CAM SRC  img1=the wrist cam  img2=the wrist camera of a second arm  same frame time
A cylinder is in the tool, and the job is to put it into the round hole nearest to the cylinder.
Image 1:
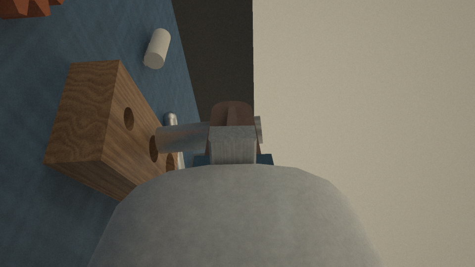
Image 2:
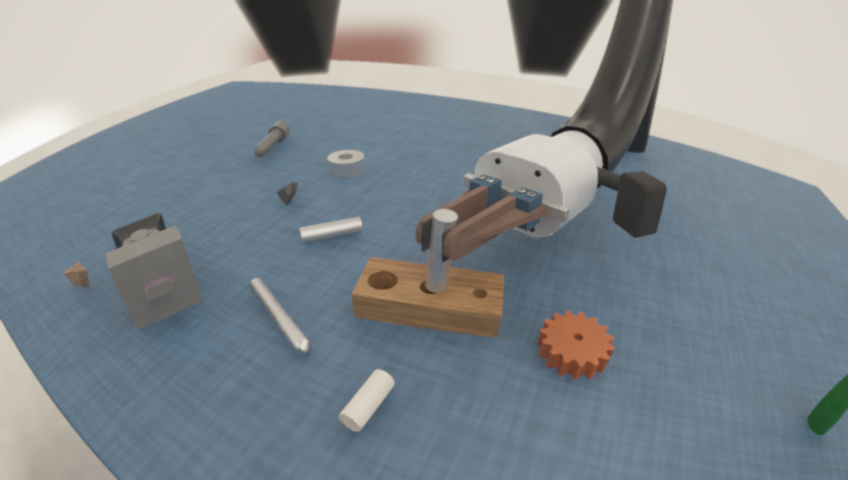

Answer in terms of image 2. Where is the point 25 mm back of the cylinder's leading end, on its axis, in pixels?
(440, 255)
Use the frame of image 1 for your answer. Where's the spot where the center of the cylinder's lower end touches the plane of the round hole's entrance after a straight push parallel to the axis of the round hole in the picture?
(152, 140)
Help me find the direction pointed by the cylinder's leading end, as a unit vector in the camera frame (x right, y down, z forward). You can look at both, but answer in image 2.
[-0.08, 0.82, 0.57]
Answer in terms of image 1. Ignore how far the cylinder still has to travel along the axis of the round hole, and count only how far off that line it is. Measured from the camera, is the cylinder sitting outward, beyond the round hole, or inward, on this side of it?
Inward
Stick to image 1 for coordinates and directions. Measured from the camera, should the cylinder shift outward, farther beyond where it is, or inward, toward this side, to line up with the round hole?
Outward
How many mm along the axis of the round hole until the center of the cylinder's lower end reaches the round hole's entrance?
4.3 mm
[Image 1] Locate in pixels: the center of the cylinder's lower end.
(160, 140)
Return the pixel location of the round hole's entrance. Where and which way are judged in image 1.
(154, 148)
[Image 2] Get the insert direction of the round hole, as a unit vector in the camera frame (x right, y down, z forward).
[-0.02, 0.84, 0.54]
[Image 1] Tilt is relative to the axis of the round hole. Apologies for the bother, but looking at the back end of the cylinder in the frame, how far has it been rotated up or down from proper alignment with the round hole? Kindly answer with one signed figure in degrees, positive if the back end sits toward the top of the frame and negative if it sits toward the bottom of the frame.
+2.5°
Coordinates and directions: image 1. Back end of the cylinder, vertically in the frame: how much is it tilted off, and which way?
2.5°, up
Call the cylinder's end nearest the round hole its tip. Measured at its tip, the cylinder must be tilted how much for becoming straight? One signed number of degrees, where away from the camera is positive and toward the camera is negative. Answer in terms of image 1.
-3.0°
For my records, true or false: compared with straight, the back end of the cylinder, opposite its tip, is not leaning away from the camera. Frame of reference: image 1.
True
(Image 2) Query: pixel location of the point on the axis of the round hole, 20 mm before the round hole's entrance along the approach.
(431, 262)
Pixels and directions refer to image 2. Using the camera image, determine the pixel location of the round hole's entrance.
(430, 286)
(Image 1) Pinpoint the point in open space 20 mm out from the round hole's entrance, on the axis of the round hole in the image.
(190, 146)
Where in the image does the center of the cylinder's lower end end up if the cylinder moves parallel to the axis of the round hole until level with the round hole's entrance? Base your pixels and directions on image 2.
(435, 290)
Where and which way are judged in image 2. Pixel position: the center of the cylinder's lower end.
(436, 285)
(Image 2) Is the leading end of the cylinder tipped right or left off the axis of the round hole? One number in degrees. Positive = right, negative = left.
-3.6
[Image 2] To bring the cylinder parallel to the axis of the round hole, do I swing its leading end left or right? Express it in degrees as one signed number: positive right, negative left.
3.6
